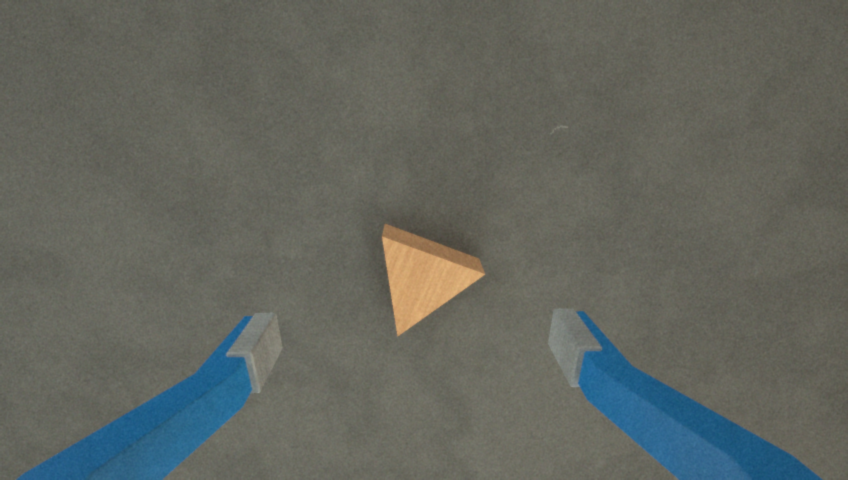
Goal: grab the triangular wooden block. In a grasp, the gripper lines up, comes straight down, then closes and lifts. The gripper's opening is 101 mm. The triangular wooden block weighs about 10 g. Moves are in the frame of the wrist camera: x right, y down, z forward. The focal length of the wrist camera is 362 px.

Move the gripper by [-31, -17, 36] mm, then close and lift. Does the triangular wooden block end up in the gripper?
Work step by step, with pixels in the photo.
Open fingertips: [245, 274] and [459, 272]
Their height above the table: 3 mm
Way in: a finger hits the triangular wooden block at [465, 269].
Answer: No.
